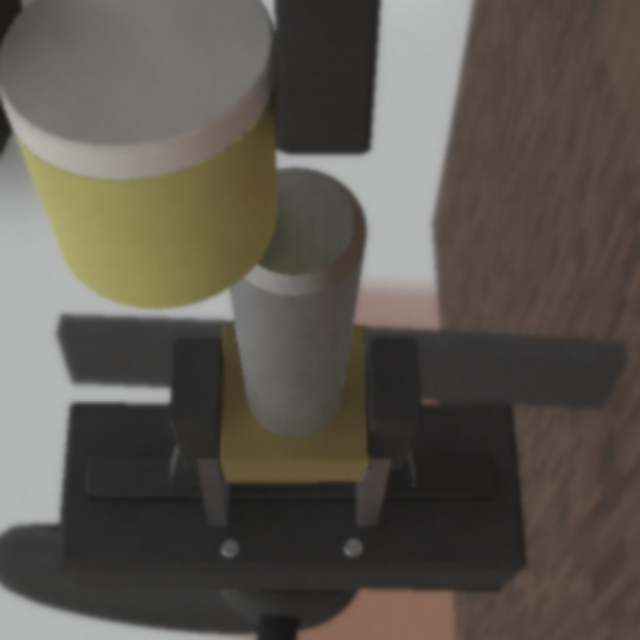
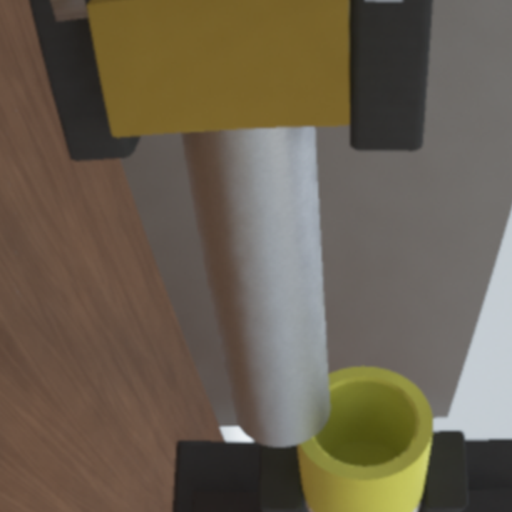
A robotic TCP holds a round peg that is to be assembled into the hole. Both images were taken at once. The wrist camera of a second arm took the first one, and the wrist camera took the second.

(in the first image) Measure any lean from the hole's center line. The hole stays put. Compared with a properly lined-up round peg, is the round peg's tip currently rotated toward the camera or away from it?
The tip is rotated 5° toward the camera.
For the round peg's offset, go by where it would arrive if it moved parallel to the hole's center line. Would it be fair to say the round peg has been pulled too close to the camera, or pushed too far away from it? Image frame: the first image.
pulled
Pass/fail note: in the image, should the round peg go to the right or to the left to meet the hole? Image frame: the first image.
To the left
